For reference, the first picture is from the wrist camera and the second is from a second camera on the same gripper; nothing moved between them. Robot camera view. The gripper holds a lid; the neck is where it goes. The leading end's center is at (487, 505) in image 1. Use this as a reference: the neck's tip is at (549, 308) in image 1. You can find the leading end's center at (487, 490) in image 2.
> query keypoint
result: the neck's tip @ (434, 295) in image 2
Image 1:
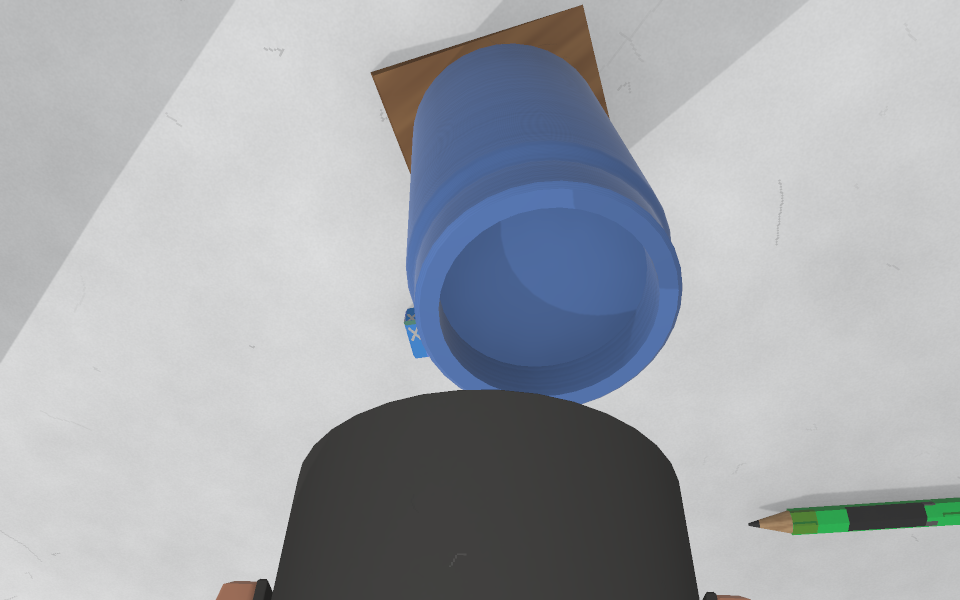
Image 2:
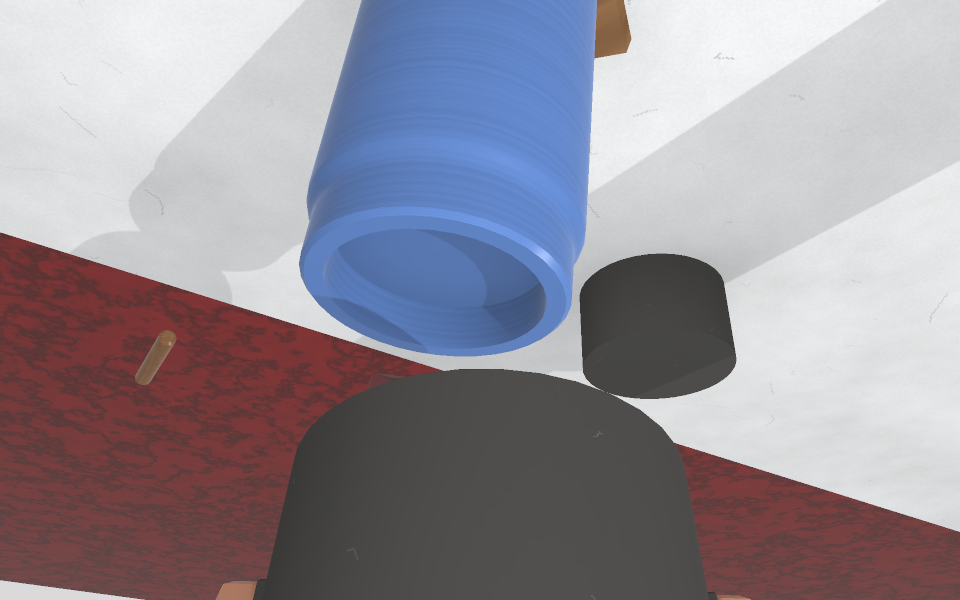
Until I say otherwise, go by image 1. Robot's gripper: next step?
Swing the lid's rear end 7° right and 13° towards the camera, pivoting on its leading end. Move the lid 14 mm right and 7 mm towards the camera. Then push it straight on.
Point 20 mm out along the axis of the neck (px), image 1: (566, 378)
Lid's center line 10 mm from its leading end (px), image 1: (486, 573)
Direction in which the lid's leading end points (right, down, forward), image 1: [0.03, -0.71, 0.70]
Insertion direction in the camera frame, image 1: [-0.06, -0.52, 0.85]
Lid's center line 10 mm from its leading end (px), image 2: (486, 559)
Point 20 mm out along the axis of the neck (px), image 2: (417, 402)
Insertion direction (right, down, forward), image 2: [0.11, -0.85, 0.51]
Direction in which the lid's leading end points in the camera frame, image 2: [0.03, -0.71, 0.70]
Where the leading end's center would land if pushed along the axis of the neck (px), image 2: (511, 272)
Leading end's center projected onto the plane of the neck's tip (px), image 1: (474, 355)
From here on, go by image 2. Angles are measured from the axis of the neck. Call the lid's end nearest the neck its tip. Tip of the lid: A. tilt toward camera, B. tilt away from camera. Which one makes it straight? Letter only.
A
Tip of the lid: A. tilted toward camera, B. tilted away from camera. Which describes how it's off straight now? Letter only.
B
